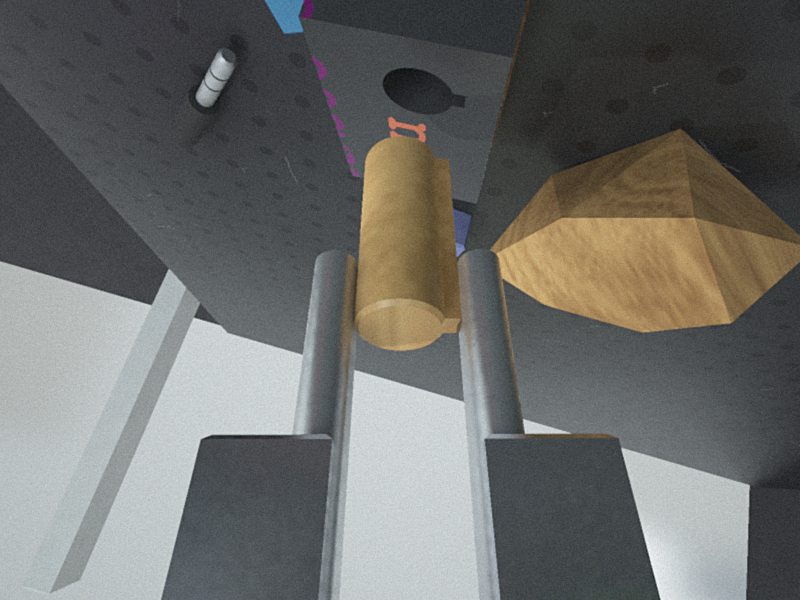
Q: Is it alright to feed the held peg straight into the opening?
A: Not yet. Swing the held peg's tail end 10° left and 27° away from the camera, pivoting on its tip. Shift the held peg 0.7 mm left and 4.1 mm toward the camera. Then slide it straight in.

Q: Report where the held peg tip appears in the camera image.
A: [401, 164]

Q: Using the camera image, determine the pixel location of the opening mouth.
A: [417, 92]

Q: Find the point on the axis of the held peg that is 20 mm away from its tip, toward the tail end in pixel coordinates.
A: [400, 230]

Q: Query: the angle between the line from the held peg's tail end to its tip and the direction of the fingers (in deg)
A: 0

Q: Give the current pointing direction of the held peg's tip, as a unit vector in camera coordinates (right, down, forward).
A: [0.00, -0.81, 0.59]

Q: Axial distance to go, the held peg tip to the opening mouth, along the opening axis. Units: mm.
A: 14.9 mm

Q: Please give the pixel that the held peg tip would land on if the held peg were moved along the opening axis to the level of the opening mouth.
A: [418, 104]

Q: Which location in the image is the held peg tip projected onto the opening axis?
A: [400, 154]
